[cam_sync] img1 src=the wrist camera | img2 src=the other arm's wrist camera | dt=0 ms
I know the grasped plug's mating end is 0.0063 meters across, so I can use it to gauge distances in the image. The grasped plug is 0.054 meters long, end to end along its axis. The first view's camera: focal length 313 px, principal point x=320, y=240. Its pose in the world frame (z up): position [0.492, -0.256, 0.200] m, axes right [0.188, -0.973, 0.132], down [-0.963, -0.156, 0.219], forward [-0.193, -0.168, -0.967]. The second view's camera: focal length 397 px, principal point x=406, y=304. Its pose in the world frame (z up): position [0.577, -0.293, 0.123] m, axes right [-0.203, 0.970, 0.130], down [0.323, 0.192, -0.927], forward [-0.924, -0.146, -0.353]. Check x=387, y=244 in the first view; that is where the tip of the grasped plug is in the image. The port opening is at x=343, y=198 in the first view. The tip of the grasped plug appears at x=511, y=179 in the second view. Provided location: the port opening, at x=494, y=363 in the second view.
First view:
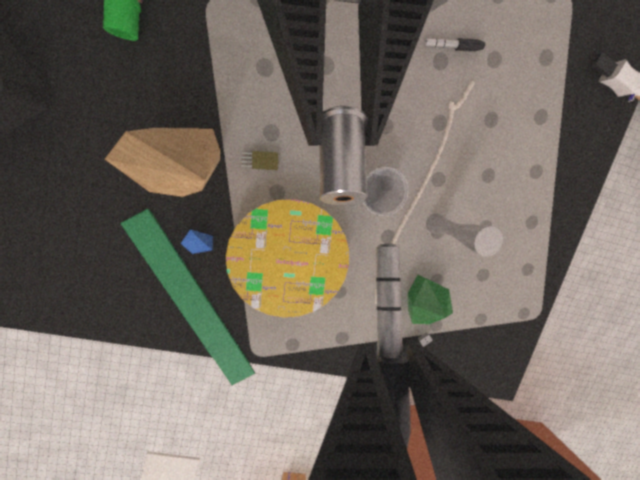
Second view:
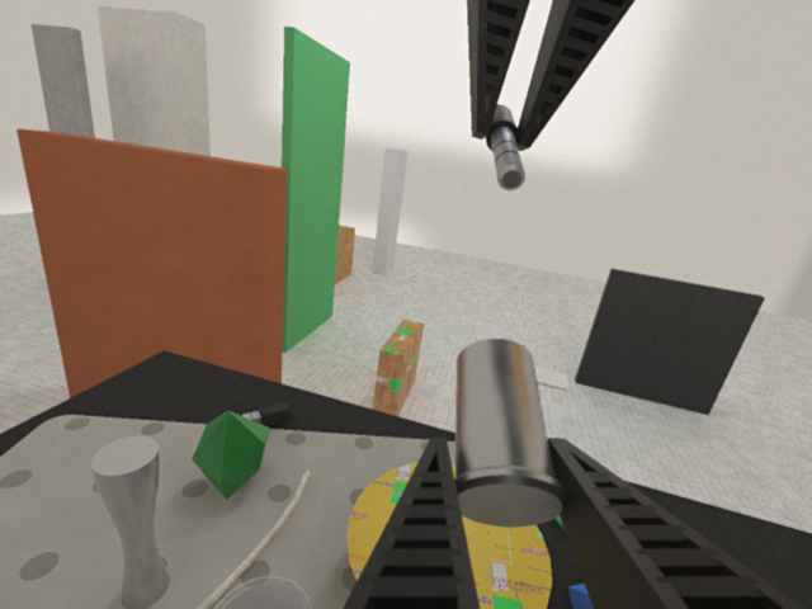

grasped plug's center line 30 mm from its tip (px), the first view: x=390, y=358
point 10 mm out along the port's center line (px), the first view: x=344, y=223
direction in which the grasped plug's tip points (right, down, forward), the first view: [0.00, -0.99, 0.13]
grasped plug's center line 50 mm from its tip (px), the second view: x=497, y=117
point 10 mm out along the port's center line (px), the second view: x=491, y=333
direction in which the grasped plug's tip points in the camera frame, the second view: [-0.11, 0.64, -0.76]
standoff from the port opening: 24 mm
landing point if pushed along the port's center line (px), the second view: x=524, y=236
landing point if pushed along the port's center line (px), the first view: x=382, y=161
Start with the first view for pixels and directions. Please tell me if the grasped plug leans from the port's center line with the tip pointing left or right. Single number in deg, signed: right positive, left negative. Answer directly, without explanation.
1
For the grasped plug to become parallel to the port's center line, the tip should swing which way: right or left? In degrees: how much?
left, 1°
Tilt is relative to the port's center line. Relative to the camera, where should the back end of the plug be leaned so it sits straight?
Toward the camera
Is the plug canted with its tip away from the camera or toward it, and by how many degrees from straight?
Tip toward the camera, 2°
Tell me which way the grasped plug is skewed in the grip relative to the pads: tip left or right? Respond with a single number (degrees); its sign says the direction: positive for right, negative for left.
0
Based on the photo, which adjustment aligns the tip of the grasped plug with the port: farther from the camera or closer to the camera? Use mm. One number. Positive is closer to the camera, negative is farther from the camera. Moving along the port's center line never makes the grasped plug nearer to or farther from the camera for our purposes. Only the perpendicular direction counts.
-34
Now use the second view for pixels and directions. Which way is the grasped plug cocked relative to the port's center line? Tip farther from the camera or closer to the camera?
closer
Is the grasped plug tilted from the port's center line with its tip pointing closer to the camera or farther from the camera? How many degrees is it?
closer, 2°
